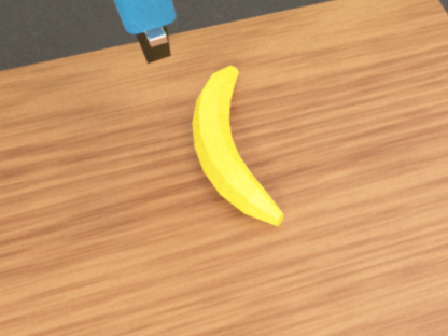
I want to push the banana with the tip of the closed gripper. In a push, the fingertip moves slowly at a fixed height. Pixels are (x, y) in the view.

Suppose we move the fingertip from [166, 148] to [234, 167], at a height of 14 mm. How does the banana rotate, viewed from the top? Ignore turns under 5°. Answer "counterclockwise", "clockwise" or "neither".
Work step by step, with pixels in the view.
In the view, it goes mostly right.
The center of mass is at [223, 140].
The push's line passes below the center of mass.
Pushing right, below the center of mass, turns it counterclockwise.
Answer: counterclockwise
